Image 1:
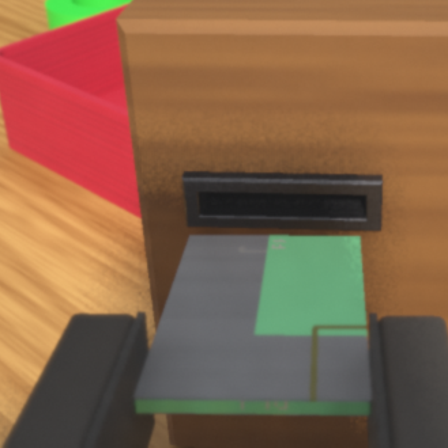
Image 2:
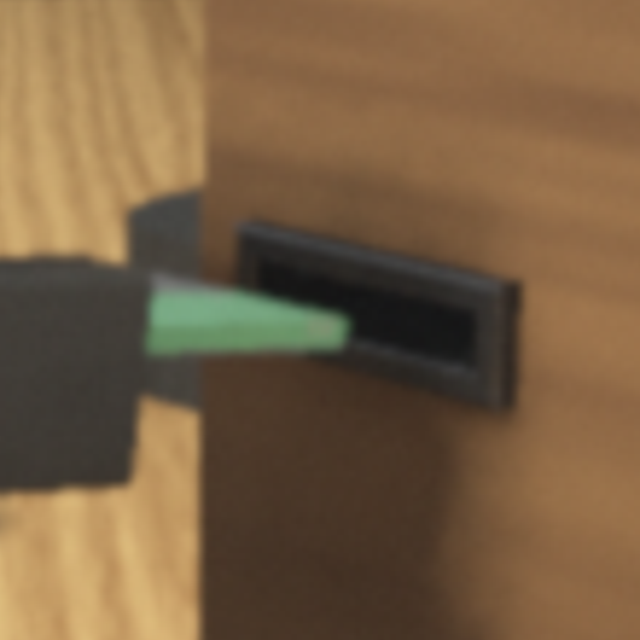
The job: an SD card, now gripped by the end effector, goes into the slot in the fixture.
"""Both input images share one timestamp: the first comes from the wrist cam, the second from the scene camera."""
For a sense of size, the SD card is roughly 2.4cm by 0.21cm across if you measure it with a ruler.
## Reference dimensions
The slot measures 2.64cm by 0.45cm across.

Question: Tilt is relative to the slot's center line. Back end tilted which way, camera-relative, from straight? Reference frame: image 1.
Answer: Toward the camera.
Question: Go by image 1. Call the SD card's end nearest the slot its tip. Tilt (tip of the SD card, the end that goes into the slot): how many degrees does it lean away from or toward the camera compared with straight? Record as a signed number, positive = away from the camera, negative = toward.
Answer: 6.9°
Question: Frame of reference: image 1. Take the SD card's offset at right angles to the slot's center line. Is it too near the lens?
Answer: Yes
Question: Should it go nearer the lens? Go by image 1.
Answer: No
